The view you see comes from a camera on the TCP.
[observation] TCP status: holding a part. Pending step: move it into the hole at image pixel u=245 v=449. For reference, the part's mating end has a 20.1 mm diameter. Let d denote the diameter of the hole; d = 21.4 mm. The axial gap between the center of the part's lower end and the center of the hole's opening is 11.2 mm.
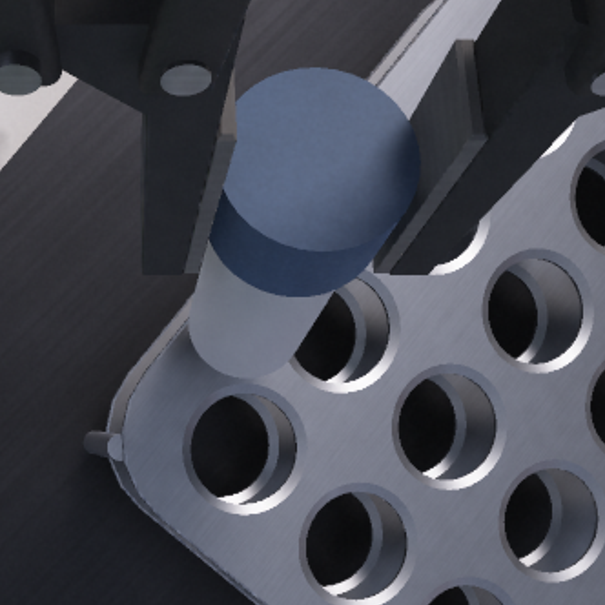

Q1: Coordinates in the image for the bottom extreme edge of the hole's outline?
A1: [247, 504]

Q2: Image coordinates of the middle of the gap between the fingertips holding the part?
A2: [283, 233]

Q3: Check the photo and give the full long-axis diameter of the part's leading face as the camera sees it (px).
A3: 102 px

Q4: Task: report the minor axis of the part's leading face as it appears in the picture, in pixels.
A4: 95 px

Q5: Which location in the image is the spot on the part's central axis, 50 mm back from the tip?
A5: [302, 193]

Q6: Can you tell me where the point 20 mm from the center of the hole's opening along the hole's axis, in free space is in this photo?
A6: [286, 454]

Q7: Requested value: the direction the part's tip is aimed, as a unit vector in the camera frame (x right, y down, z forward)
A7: [0.02, 0.24, 0.97]

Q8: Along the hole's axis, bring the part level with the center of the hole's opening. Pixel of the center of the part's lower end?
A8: [223, 330]

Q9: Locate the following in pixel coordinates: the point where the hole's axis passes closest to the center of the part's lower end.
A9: [267, 452]

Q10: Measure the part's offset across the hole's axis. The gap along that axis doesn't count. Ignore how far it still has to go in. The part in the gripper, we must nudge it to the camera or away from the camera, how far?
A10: Away from the camera, 3 mm.

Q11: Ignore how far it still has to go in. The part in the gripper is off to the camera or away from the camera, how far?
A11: To the camera, 3 mm.

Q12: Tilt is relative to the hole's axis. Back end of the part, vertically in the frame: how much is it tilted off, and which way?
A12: 16°, up

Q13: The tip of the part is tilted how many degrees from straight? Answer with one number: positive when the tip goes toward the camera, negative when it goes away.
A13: -11°
